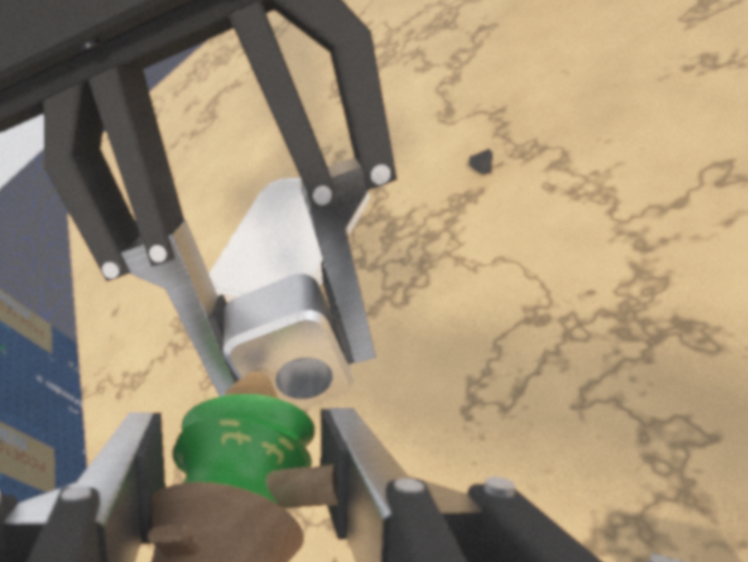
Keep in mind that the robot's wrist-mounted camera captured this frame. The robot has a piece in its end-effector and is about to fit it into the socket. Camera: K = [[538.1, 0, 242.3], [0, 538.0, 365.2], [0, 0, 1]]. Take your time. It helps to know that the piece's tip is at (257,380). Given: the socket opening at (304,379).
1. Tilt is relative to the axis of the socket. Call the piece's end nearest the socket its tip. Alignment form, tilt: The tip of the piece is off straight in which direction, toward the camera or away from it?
The tip is off straight by 3° toward the camera.
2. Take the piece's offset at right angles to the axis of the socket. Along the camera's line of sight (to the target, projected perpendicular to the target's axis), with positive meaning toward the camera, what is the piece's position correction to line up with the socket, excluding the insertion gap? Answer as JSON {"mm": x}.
{"mm": -6}
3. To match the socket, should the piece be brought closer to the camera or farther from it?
Farther
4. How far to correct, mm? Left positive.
-14 mm
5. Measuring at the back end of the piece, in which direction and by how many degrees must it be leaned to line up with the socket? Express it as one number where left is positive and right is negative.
-12°
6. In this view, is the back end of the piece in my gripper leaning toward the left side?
Yes
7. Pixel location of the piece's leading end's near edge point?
(255,371)
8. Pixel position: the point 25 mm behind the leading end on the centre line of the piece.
(241,451)
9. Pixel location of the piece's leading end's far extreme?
(259,389)
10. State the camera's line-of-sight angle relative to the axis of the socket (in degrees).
43
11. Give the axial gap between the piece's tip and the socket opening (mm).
5
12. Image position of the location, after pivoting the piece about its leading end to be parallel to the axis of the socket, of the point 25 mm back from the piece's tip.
(261,447)
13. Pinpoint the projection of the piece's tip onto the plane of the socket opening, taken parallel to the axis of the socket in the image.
(256,369)
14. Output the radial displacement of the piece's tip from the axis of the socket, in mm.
15
